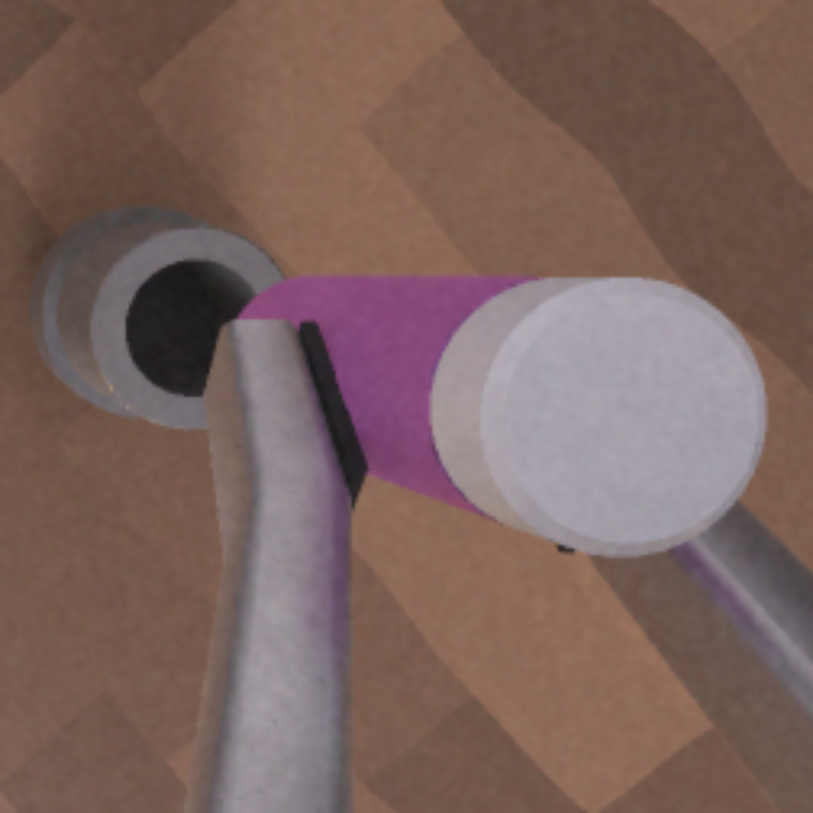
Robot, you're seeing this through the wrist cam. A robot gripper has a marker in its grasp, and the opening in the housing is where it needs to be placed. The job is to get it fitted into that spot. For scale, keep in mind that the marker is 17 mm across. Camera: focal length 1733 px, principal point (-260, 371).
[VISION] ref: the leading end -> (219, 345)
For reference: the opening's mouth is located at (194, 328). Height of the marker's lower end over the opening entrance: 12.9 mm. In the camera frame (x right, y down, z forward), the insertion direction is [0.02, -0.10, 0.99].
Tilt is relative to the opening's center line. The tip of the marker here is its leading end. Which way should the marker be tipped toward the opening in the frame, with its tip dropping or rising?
rising
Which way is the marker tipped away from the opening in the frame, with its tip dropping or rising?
dropping
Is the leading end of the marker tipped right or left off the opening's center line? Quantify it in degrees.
Right, 1 degree
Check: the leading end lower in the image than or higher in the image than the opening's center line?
Lower
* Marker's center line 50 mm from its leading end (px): (346, 368)
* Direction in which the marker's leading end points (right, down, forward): [0.04, -0.06, 1.00]
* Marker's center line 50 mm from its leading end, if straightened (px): (359, 392)
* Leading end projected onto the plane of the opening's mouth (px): (194, 336)
